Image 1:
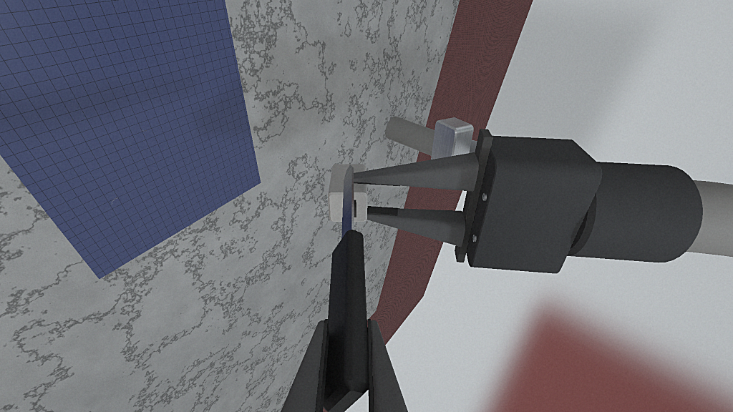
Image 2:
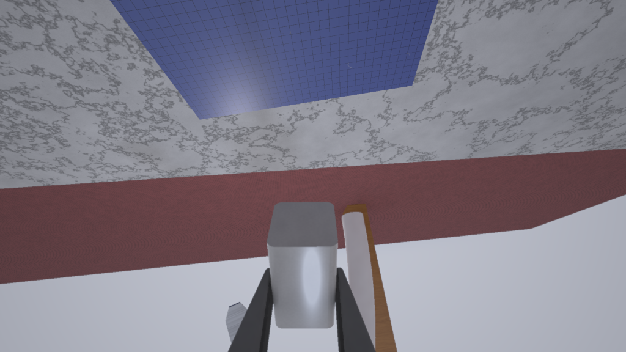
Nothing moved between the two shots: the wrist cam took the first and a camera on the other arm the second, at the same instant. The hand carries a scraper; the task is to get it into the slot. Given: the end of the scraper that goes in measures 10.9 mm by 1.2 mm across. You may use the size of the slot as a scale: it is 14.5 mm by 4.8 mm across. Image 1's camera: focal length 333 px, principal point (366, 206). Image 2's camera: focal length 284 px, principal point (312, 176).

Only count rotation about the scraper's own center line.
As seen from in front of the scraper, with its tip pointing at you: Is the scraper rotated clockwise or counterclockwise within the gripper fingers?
Counterclockwise

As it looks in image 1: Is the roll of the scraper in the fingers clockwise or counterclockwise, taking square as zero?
Clockwise

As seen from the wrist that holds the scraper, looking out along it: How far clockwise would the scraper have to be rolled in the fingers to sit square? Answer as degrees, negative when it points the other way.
-29

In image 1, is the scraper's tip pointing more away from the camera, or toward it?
Away
